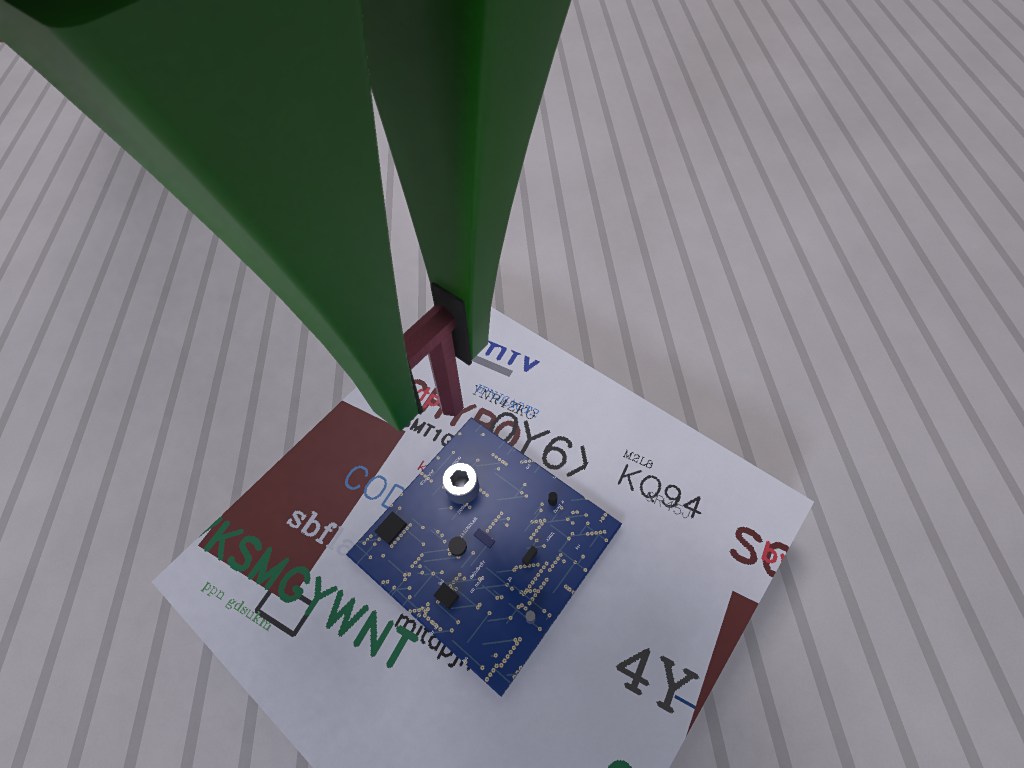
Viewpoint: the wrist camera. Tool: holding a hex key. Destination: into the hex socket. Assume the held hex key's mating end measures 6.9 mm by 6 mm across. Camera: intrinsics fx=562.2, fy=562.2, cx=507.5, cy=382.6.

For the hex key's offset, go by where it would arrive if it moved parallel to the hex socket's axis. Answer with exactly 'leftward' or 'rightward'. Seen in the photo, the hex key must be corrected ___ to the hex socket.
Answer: leftward
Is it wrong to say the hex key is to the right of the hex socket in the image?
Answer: No
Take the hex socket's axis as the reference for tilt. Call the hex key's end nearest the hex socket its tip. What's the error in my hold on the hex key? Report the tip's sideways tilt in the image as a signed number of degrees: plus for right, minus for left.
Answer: -2°
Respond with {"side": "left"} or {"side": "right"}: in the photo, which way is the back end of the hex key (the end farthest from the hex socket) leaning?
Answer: {"side": "right"}
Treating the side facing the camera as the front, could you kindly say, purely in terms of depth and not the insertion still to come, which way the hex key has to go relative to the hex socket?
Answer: Toward the back
